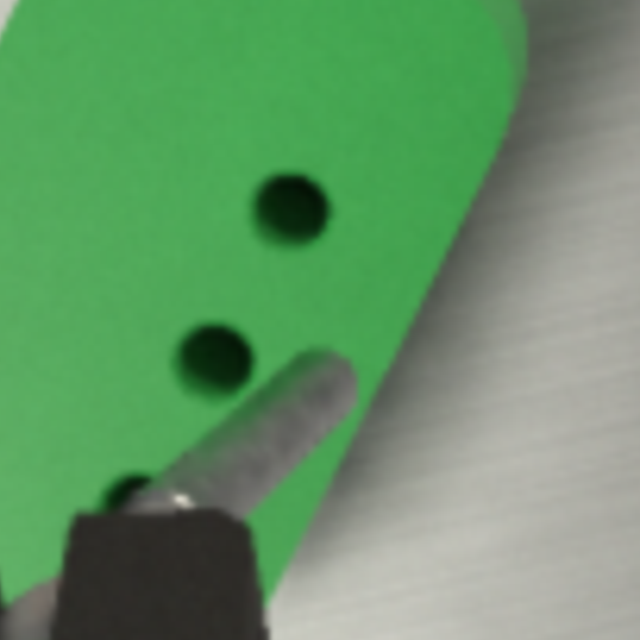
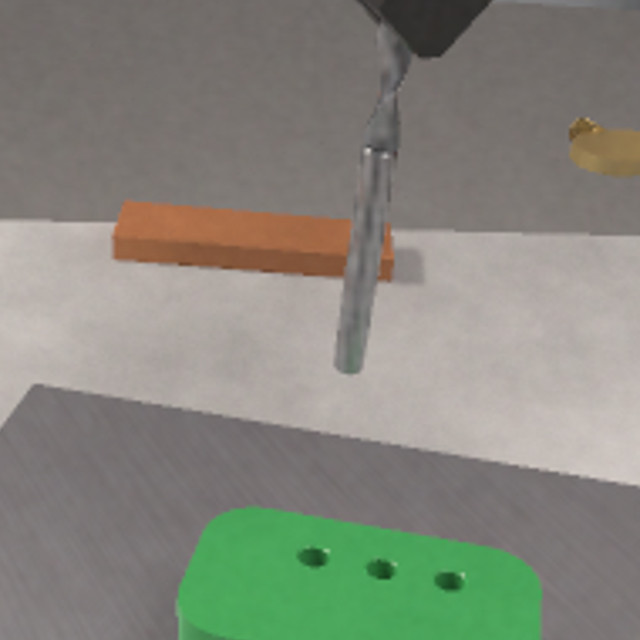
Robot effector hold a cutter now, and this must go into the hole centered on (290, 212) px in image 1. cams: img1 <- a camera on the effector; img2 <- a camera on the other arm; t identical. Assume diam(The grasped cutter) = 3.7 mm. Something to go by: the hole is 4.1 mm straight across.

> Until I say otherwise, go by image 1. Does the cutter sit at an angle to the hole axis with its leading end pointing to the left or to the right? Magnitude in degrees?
right, 6°
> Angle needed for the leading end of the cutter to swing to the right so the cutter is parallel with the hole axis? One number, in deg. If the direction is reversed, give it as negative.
-6
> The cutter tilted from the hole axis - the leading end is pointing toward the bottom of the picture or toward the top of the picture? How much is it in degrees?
down, 1°
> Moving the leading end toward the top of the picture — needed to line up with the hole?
yes
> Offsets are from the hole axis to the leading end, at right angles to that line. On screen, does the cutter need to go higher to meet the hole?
Yes
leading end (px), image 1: [321, 385]
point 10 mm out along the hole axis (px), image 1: [265, 246]
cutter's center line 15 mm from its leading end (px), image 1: [239, 462]
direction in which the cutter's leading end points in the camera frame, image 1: [0.06, -0.05, 1.00]
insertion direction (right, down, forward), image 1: [-0.05, -0.06, 1.00]
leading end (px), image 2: [347, 367]
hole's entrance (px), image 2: [313, 555]
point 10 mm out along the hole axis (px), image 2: [319, 496]
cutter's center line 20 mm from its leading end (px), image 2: [370, 213]
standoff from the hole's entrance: 25.5 mm
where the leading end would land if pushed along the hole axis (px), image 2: [329, 531]
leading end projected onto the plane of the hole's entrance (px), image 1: [377, 279]
